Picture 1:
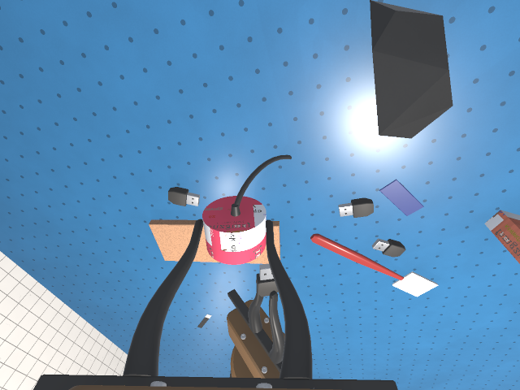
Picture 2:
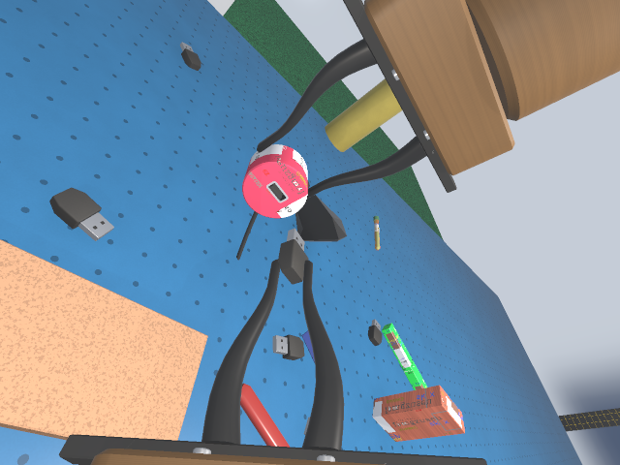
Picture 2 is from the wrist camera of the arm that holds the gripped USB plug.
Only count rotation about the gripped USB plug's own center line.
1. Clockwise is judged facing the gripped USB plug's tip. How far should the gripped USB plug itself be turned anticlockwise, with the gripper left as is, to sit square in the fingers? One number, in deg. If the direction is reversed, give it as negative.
26
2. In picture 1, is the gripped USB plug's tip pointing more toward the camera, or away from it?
Toward
